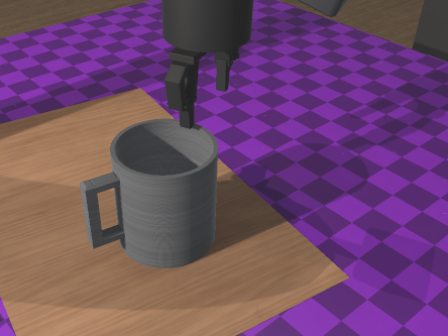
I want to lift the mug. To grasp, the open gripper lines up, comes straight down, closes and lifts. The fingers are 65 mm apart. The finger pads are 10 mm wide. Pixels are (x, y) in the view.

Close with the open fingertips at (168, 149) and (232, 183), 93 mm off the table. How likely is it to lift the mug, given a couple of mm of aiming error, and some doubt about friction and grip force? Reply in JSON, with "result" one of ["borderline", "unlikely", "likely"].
{"result": "borderline"}
